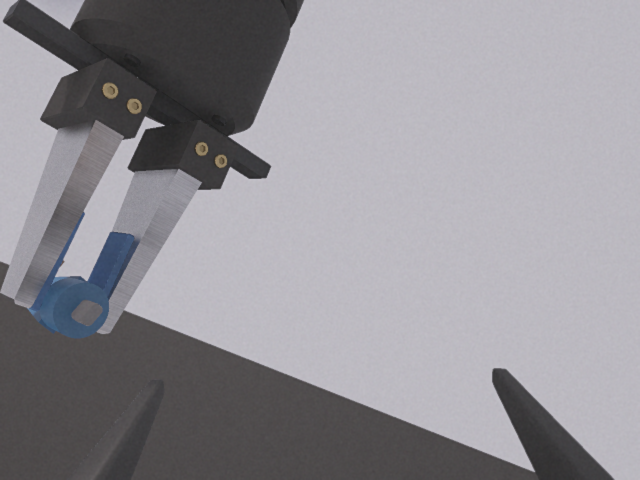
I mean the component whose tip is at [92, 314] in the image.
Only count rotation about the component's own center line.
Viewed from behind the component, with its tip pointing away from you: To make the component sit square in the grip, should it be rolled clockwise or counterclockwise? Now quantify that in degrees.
clockwise, 18 degrees

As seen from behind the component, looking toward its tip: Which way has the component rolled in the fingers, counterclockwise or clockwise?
counterclockwise

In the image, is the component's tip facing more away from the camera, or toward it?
toward
